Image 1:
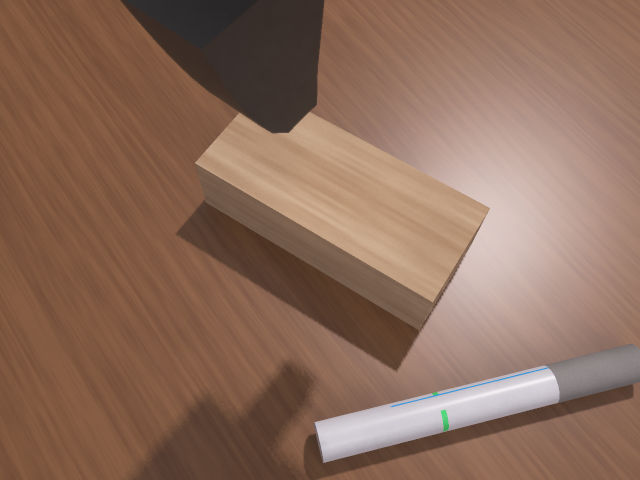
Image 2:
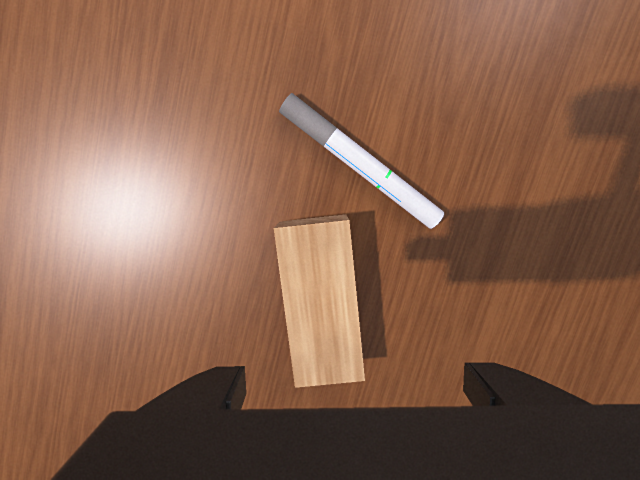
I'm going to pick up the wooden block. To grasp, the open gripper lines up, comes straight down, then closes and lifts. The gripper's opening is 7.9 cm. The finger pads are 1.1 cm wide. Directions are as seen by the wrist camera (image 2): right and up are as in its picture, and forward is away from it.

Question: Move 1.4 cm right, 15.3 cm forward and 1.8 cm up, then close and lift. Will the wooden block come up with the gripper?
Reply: No.

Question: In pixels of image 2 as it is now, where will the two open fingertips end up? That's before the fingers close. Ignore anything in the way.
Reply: [302, 282] and [404, 280]

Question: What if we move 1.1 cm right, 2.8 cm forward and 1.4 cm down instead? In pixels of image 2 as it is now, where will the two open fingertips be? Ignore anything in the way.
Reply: [284, 387] and [464, 384]

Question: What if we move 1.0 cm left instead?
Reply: [219, 379] and [437, 376]

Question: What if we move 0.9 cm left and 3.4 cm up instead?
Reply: [221, 287] and [439, 283]

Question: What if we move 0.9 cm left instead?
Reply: [220, 379] and [437, 376]

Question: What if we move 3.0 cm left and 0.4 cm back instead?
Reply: [158, 383] and [382, 380]

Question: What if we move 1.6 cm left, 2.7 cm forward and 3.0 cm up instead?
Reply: [221, 288] and [401, 285]

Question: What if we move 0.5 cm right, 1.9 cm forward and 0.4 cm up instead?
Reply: [267, 352] and [458, 349]
